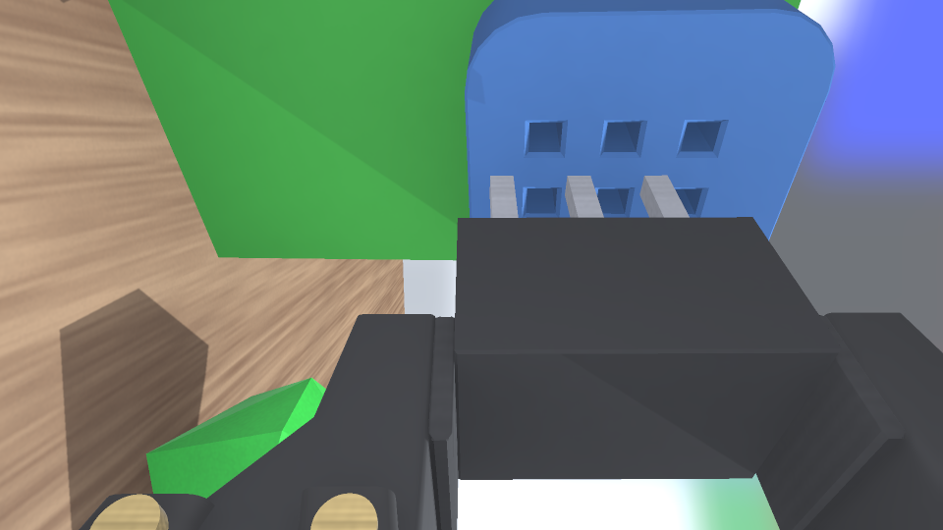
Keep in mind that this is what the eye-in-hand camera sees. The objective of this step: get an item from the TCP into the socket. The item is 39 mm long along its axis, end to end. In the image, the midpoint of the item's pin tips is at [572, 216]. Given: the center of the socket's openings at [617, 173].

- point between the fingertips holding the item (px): [612, 379]
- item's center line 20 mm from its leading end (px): [594, 302]
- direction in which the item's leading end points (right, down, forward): [-0.01, -0.65, 0.76]
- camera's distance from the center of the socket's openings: 9.2 cm
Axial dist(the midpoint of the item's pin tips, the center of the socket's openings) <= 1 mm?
no
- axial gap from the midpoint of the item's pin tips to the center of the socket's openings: 4.1 mm
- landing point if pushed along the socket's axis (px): [570, 202]
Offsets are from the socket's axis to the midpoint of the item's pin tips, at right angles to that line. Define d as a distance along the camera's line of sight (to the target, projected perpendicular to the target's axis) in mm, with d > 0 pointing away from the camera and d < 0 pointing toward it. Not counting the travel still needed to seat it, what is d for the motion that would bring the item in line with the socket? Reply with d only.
-3.5
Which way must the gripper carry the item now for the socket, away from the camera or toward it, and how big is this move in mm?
Toward the camera, 3.5 mm.
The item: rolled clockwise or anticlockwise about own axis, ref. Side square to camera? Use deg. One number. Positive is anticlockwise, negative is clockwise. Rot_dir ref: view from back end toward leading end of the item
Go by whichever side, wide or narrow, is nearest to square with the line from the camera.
-18
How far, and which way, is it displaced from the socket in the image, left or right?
8.4 mm left
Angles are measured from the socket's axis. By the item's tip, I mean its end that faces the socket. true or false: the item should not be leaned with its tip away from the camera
false
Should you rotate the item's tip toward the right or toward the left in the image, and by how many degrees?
Toward the right, 3°
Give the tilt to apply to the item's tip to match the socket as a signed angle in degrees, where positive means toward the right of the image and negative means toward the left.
+3°
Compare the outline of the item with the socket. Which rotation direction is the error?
Clockwise
